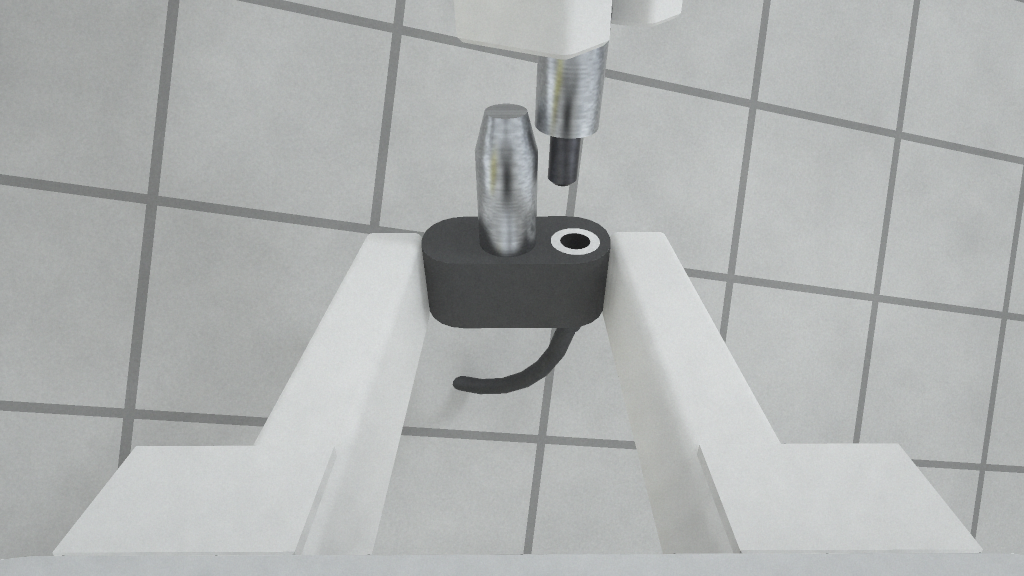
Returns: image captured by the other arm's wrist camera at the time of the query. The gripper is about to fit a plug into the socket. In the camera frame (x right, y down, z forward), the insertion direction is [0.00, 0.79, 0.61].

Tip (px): [562, 181]
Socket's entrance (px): [575, 241]
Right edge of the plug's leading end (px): [572, 182]
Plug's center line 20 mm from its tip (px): [570, 72]
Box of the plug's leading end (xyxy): [551, 176, 572, 186]
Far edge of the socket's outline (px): [575, 233]
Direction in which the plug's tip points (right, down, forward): [-0.02, 0.77, 0.63]
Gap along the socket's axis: 12 mm
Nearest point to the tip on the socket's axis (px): [579, 187]
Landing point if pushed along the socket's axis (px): [559, 235]
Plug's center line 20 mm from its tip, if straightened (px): [567, 71]
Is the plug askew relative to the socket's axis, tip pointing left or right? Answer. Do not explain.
Left
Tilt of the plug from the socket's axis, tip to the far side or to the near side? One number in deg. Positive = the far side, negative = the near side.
+1
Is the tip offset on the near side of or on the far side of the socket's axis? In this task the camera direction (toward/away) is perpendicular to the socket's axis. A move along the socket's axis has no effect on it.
Far side
